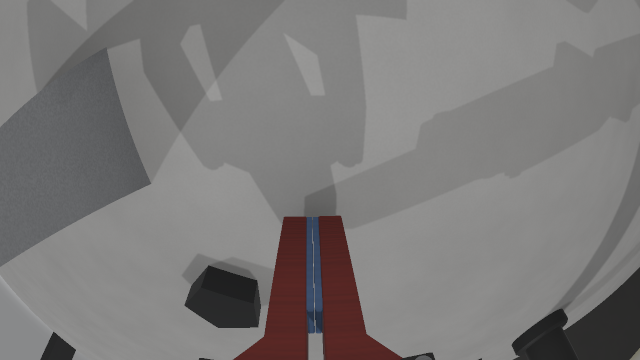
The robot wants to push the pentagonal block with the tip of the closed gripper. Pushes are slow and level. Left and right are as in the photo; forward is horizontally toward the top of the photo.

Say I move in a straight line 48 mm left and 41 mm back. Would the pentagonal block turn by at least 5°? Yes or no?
Yes
